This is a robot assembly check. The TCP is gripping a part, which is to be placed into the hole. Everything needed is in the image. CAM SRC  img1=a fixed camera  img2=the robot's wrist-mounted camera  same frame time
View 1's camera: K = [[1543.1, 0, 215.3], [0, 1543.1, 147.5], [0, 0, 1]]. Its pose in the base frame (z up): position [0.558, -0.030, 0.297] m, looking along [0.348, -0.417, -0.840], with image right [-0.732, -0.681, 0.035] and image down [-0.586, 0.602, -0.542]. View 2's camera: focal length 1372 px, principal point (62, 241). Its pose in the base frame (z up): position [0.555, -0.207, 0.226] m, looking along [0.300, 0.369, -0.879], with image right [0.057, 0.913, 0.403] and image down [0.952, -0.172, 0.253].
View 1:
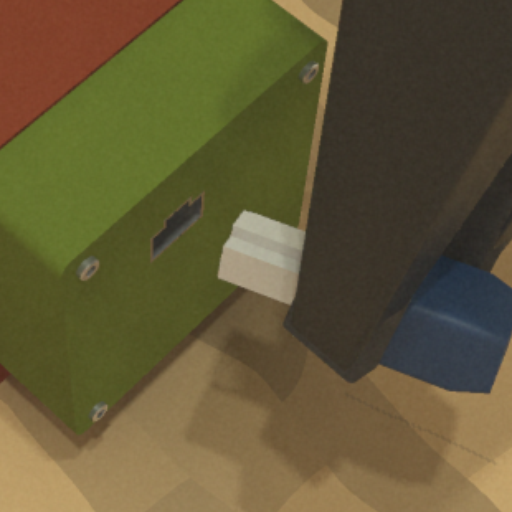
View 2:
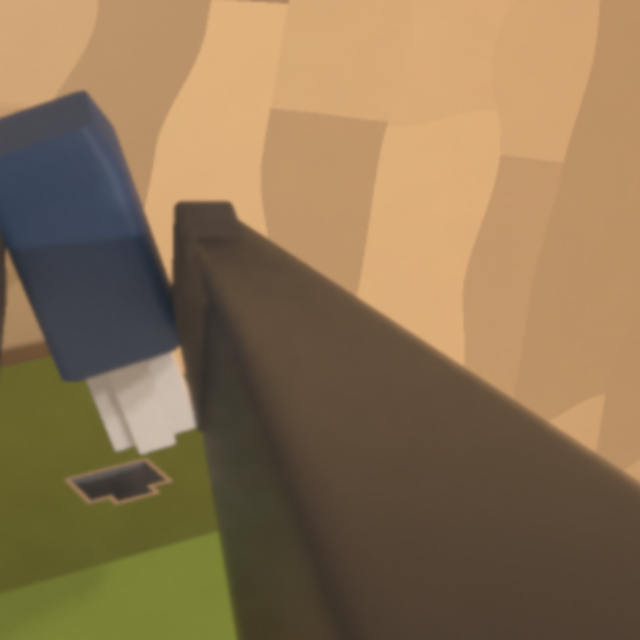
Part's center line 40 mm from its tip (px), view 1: (459, 327)
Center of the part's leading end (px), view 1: (232, 243)
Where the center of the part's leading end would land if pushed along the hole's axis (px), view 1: (175, 196)
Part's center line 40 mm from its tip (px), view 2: (57, 179)
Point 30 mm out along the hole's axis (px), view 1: (304, 333)
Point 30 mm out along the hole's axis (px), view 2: (108, 289)

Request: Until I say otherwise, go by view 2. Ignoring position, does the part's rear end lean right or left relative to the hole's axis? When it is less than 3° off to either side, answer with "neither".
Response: Left
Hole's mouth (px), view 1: (177, 227)
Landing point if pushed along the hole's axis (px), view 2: (158, 512)
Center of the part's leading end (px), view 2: (154, 425)
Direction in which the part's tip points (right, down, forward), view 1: [-0.92, -0.32, 0.24]
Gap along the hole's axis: 13.3 mm

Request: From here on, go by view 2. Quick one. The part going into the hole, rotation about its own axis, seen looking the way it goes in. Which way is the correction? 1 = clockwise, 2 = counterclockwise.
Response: 2

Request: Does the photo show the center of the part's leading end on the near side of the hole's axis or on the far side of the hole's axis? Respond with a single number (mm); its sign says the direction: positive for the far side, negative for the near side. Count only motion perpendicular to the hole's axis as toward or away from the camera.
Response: -10.0
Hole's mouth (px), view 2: (118, 480)

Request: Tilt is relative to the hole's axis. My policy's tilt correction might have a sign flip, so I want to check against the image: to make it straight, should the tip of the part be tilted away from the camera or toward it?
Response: The tip should be tilted toward the camera.

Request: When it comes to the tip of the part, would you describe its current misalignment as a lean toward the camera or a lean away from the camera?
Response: Away

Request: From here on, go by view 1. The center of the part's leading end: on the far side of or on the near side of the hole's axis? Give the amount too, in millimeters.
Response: Near side, 10.7 mm

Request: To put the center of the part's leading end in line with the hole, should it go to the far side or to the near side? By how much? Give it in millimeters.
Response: Far side, 10.7 mm
